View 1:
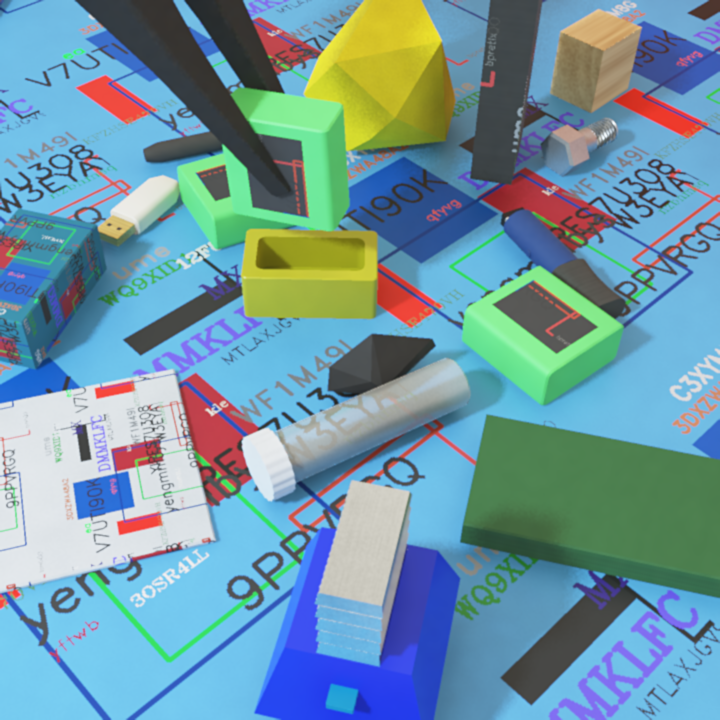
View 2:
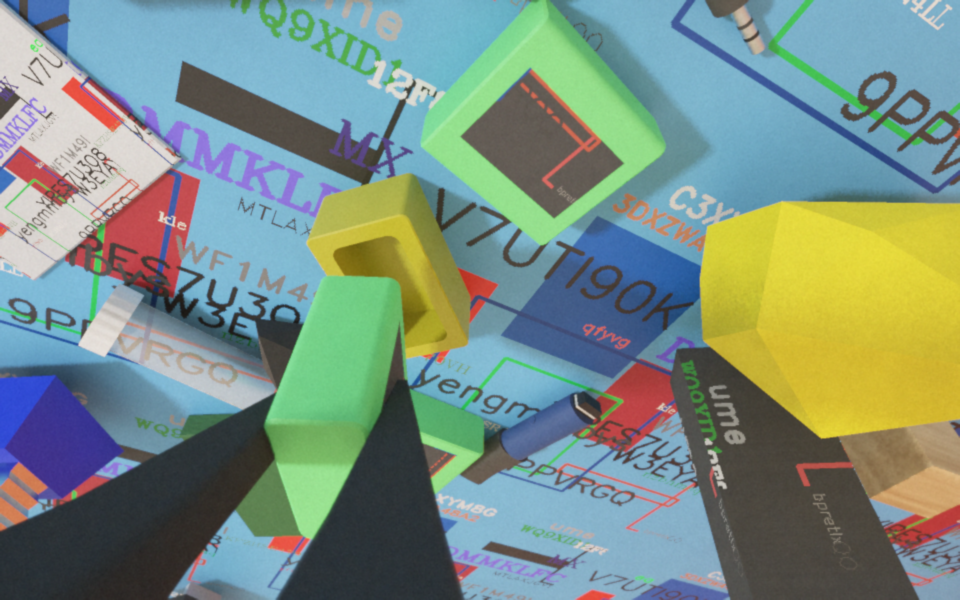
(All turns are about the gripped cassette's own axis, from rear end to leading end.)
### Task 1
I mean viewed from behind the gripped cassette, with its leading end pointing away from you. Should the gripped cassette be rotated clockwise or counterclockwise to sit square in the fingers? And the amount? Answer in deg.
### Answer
0 degrees
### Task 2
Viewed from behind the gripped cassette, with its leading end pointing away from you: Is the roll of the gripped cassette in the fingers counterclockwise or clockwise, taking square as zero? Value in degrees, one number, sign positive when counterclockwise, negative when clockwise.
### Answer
0
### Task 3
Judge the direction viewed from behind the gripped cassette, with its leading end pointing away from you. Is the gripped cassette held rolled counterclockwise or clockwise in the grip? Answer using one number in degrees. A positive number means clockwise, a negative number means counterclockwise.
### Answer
0
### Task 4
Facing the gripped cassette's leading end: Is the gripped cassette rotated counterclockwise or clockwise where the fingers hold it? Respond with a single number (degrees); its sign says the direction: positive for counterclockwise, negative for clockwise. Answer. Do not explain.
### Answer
0
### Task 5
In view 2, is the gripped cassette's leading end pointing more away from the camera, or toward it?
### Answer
Away
